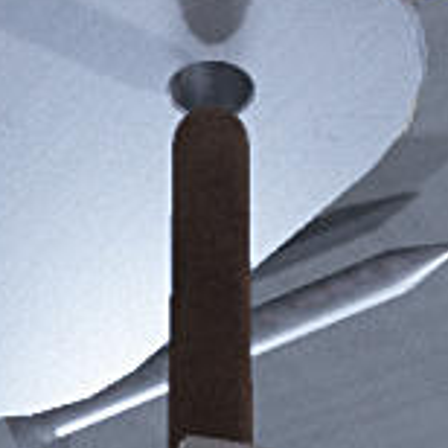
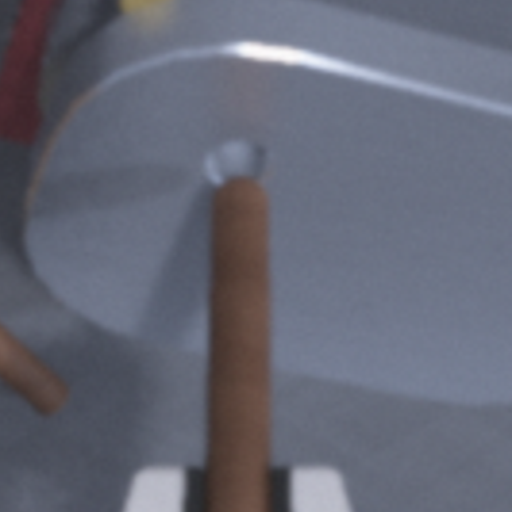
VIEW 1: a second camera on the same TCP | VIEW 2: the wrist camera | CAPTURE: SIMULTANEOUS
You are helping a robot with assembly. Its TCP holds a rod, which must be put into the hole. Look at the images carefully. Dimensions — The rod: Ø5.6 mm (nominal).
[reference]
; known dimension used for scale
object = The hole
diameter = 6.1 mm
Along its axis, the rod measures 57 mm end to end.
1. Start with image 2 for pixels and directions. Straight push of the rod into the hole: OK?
Yes. It's lined up and straight, so push it straight in.
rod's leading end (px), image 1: (210, 115)
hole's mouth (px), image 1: (211, 91)
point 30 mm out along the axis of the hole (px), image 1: (210, 436)
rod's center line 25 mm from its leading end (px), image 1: (210, 402)
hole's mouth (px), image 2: (240, 165)
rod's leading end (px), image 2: (240, 183)
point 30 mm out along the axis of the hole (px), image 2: (237, 425)
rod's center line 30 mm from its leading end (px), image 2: (238, 449)
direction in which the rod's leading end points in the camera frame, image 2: [0.01, -0.78, 0.63]
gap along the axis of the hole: 2.3 mm
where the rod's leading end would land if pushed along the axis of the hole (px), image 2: (240, 165)
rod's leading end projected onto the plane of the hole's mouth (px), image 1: (210, 91)
